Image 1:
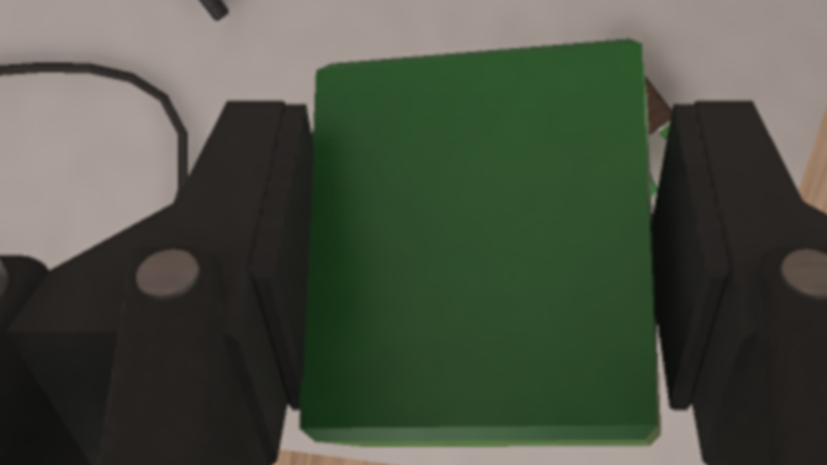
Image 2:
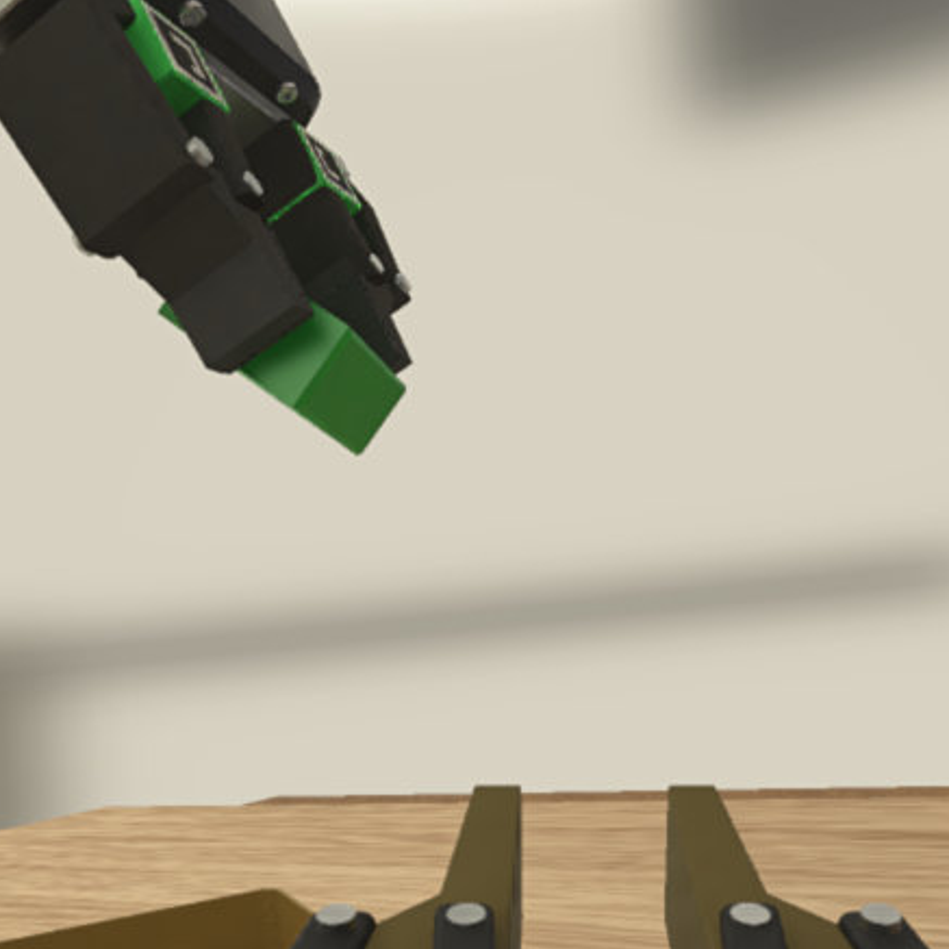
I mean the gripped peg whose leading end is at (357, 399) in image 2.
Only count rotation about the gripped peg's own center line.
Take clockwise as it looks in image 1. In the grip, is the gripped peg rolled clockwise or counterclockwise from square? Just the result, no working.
counterclockwise

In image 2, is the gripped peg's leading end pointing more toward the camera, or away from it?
toward

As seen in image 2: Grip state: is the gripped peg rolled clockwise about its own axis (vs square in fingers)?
yes
